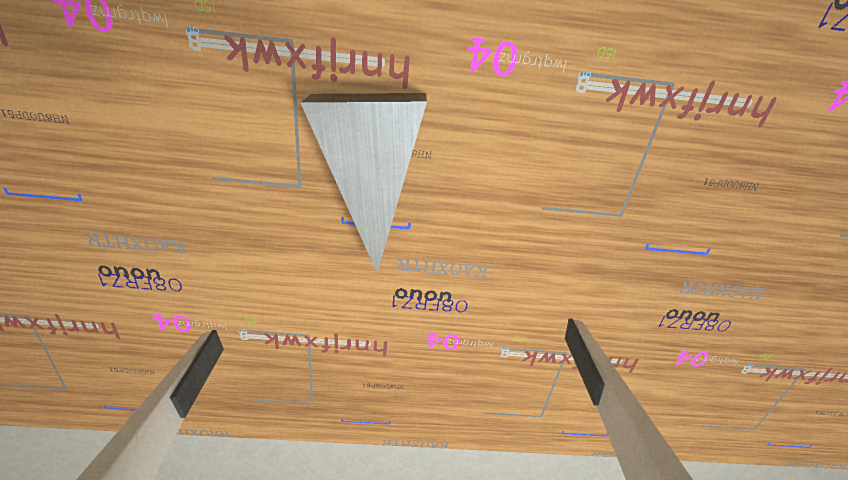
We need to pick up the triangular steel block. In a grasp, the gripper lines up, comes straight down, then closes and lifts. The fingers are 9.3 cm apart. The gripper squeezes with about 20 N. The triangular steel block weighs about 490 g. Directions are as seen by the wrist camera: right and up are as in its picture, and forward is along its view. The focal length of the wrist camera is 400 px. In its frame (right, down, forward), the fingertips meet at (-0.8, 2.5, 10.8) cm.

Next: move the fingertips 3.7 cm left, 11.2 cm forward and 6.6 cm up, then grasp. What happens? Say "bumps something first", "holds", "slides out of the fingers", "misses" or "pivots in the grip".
holds
